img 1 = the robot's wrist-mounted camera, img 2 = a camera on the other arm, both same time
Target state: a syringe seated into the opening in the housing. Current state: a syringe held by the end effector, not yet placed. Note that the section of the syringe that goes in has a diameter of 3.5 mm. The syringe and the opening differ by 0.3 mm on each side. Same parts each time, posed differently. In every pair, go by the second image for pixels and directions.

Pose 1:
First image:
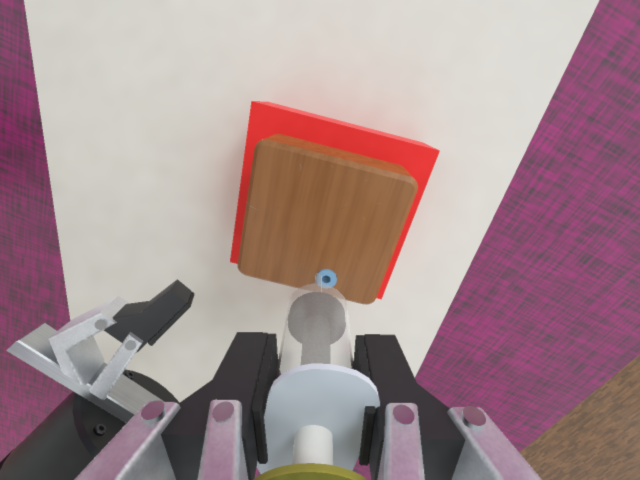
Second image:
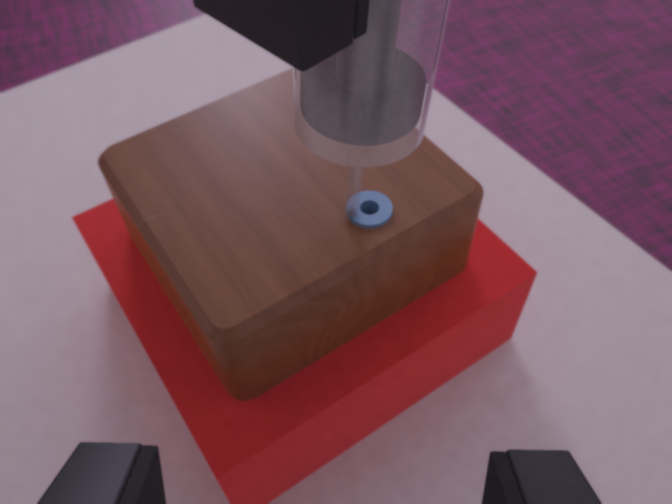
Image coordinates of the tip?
(351, 212)

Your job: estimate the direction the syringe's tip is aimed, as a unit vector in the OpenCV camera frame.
[-0.04, 0.62, 0.78]

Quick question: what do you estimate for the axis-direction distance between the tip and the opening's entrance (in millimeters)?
0

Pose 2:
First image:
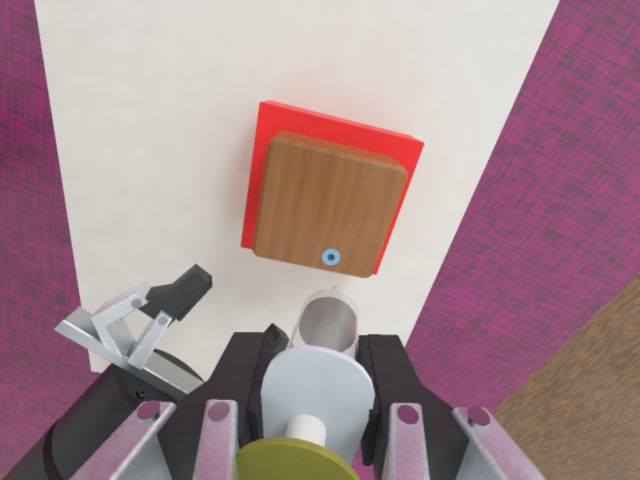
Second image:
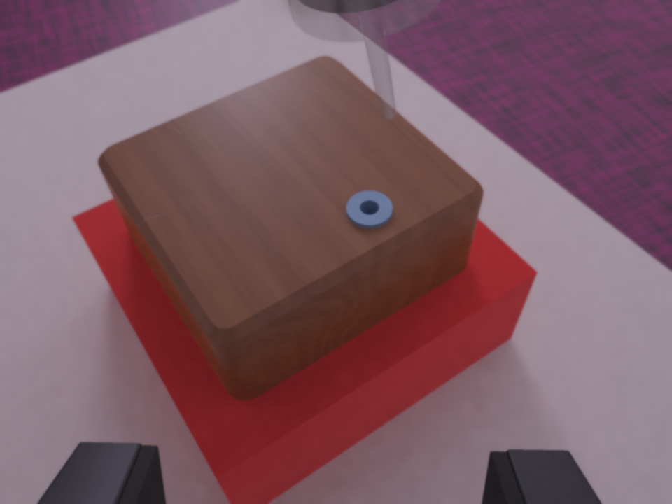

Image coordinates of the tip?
(388, 114)

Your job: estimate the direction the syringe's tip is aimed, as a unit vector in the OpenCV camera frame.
[0.21, 0.58, 0.79]

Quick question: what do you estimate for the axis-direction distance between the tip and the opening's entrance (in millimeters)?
25

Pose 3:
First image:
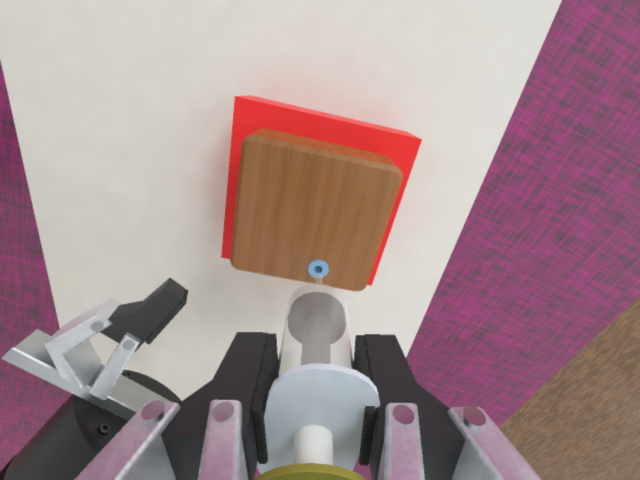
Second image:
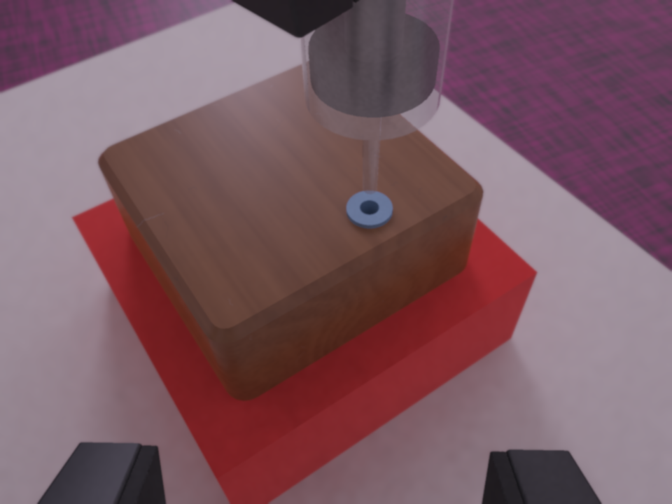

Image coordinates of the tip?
(369, 189)

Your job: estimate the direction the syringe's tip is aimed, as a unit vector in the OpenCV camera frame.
[0.03, 0.60, 0.80]

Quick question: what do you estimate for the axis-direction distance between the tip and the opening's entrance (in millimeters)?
6
